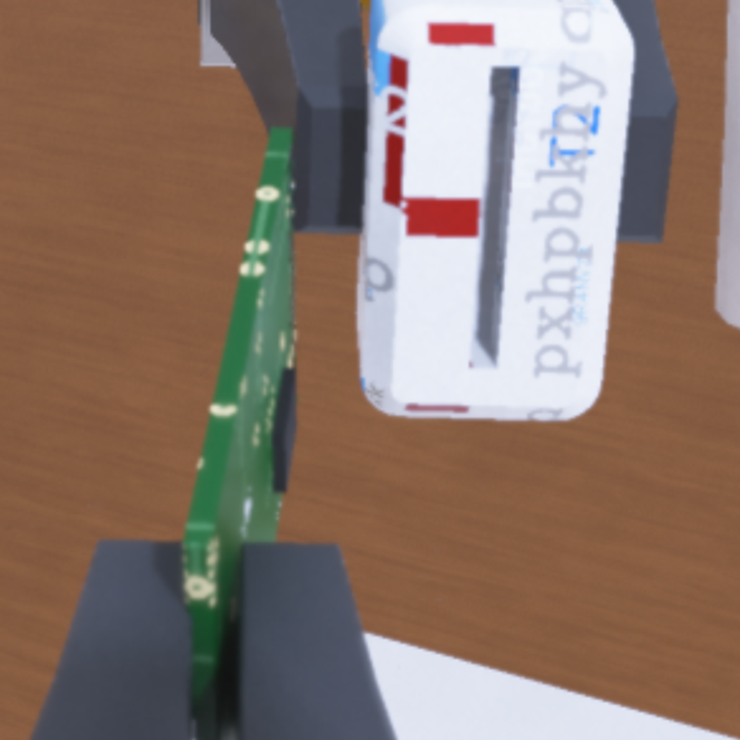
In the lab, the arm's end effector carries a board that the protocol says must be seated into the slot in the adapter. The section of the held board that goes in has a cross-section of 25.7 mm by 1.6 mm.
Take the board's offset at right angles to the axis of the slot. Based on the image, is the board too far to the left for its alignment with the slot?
Yes
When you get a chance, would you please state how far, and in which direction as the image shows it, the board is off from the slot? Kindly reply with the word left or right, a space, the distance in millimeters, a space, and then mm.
left 17 mm
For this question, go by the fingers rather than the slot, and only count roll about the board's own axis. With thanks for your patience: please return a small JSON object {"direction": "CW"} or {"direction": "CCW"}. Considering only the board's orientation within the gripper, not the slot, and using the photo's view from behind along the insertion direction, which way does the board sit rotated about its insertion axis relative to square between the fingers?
{"direction": "CCW"}
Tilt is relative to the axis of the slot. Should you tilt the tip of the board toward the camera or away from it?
away
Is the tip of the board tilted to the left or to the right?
The tip is tilted to the right.
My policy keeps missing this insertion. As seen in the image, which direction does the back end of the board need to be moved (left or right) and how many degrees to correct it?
Right, 7 degrees
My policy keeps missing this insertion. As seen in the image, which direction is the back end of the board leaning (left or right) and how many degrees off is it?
Left, 7 degrees
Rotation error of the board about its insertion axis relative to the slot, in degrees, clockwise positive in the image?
-2
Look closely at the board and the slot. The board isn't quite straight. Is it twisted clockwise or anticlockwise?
anticlockwise
